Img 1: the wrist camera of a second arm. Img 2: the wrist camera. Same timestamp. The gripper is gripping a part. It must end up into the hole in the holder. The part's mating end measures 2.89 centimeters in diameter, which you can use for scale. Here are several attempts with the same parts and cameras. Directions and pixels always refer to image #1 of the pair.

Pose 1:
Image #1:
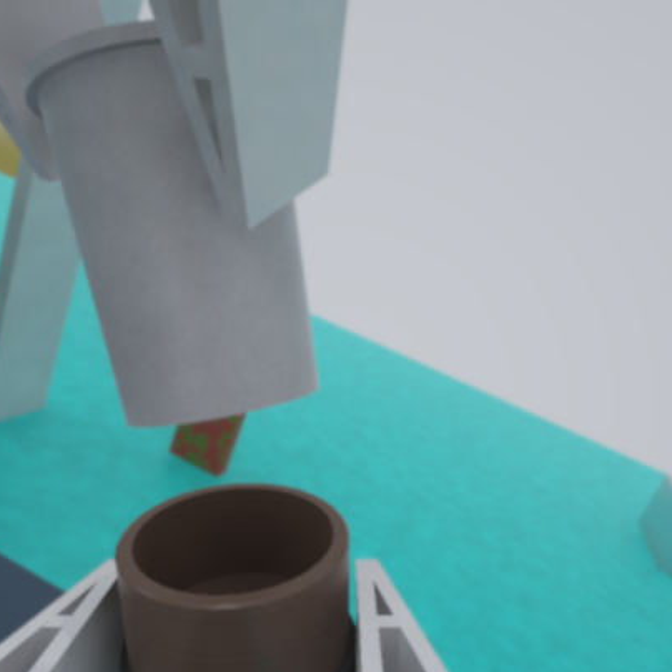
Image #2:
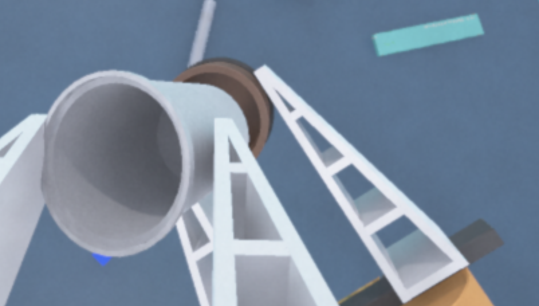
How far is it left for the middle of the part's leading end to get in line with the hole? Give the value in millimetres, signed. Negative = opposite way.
-0.2
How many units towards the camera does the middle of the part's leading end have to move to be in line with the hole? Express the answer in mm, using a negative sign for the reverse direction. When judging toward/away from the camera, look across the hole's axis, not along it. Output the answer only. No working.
-0.1
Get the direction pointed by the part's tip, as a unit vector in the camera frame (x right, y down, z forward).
[0.17, 0.98, 0.14]

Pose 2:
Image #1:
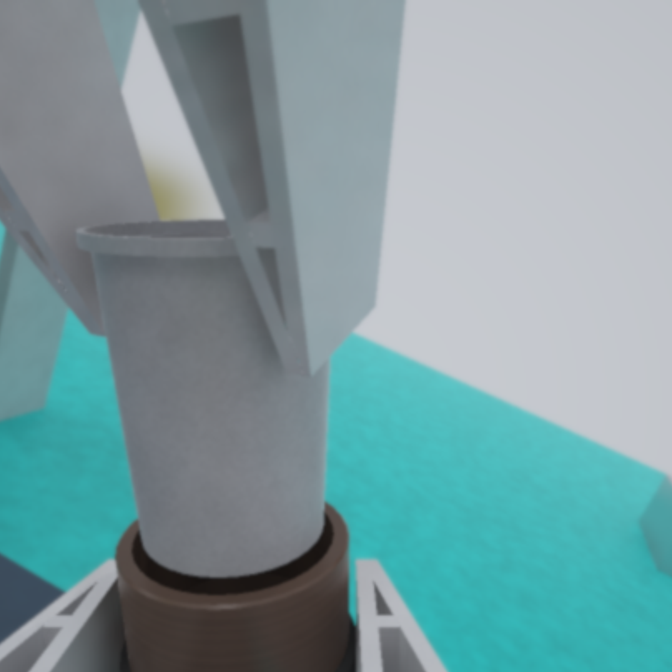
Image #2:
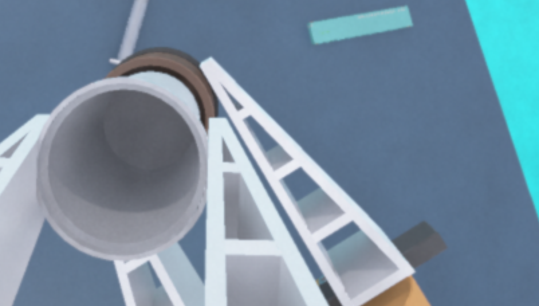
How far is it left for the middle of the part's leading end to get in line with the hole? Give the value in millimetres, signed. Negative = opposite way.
0.0
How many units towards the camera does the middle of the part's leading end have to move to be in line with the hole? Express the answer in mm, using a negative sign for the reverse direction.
0.0
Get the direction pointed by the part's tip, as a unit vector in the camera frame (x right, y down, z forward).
[0.00, 0.94, 0.33]

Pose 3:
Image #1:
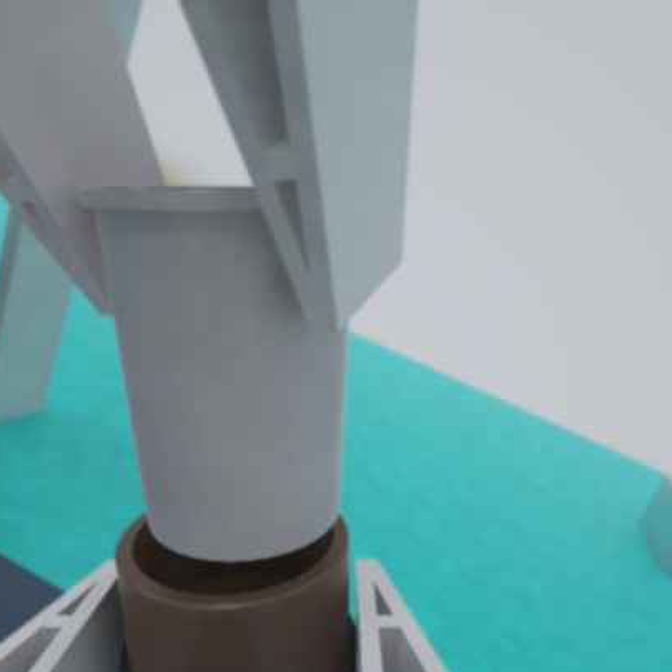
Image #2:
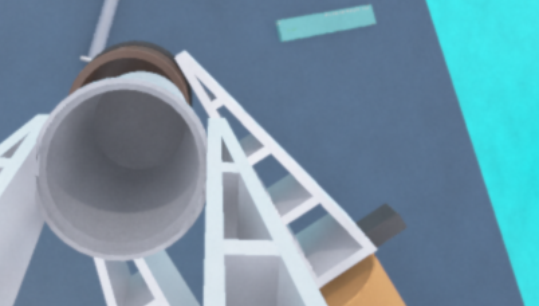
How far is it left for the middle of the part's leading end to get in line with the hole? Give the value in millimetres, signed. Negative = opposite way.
1.9
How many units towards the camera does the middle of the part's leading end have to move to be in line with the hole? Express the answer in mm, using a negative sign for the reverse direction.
-4.3
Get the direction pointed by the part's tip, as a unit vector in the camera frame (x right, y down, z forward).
[0.00, 0.94, 0.33]

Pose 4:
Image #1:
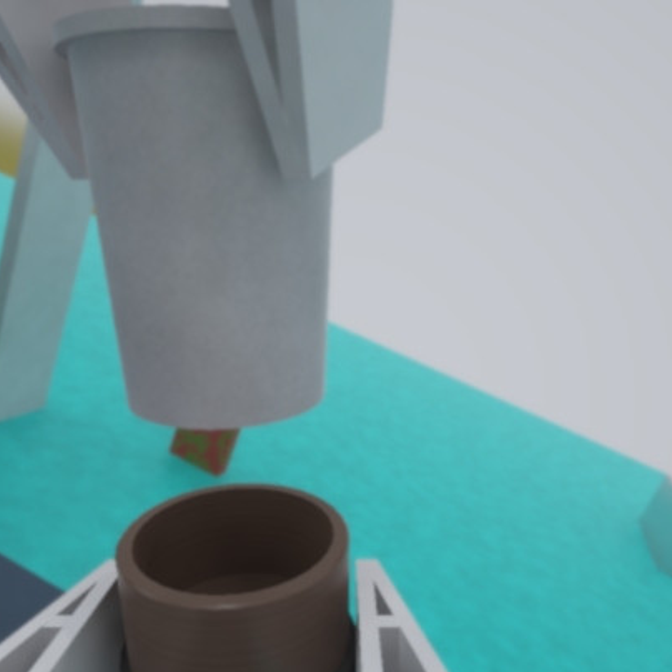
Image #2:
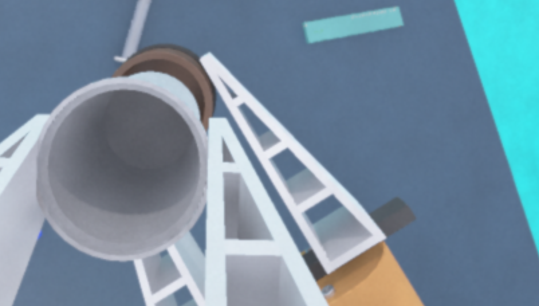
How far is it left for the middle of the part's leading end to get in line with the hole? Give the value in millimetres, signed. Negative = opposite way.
0.3
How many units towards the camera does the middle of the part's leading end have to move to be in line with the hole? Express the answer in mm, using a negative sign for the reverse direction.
-0.5
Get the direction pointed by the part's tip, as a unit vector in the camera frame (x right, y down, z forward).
[0.00, 0.94, 0.33]

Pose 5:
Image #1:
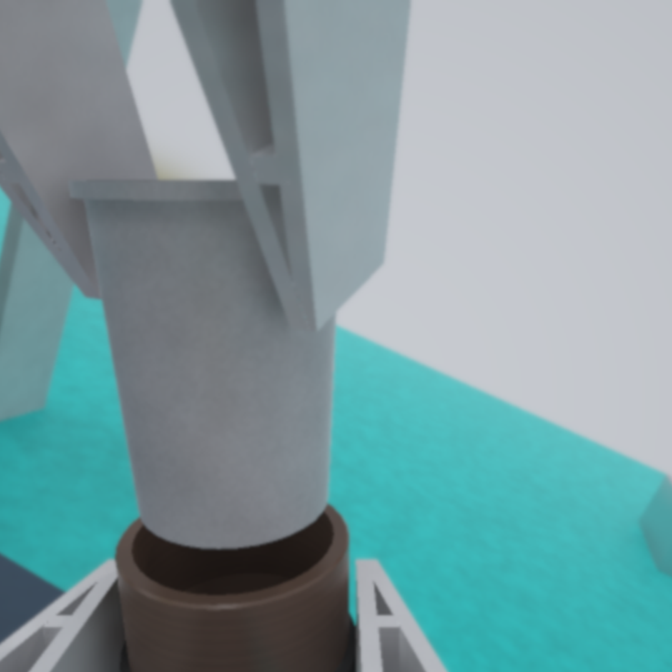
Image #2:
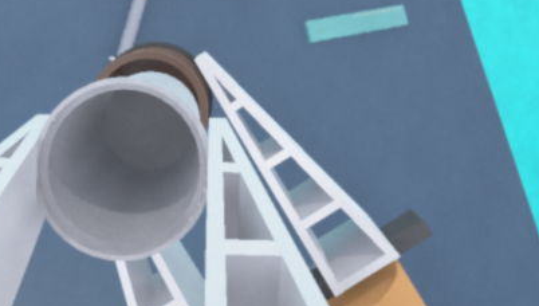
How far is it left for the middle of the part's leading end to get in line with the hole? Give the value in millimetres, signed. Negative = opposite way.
0.4
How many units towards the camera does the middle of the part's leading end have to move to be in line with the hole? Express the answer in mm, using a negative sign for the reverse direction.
-2.4
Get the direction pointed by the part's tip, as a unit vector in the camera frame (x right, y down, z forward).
[0.00, 0.94, 0.33]

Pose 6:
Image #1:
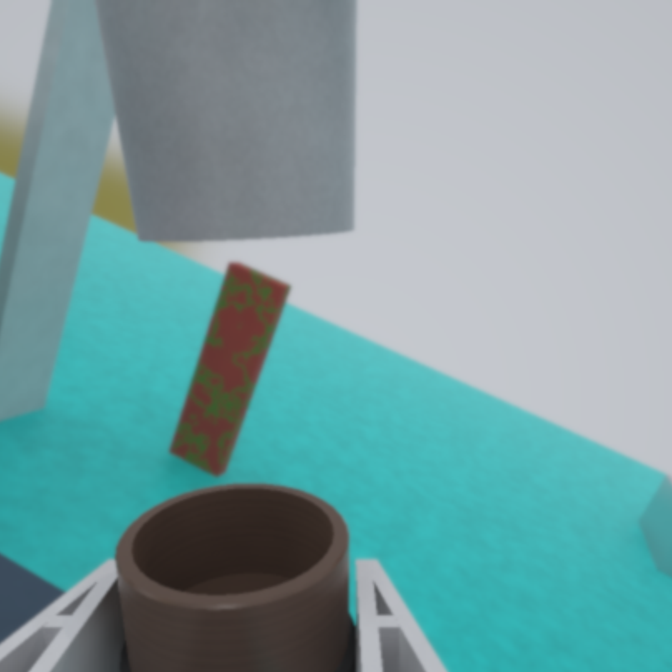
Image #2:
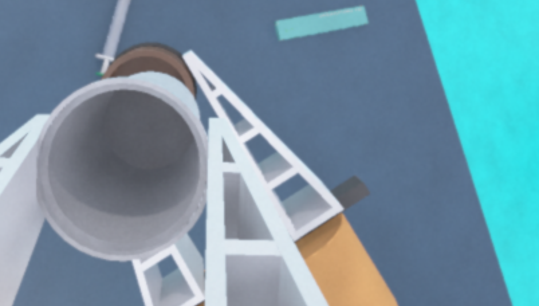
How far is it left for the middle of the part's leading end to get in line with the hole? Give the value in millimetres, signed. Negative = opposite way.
4.4
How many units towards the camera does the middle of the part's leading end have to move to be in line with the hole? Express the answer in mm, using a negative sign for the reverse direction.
-2.6
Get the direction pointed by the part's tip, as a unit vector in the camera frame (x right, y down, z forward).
[0.04, 0.95, 0.30]
